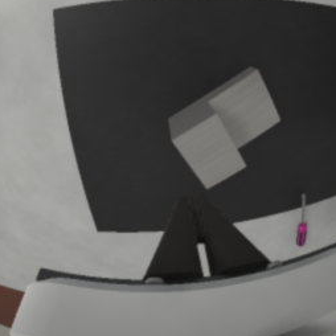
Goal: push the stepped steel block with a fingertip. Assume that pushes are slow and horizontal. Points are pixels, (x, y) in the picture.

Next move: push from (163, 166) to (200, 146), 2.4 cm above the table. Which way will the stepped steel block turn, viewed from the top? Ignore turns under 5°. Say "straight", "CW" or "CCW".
straight
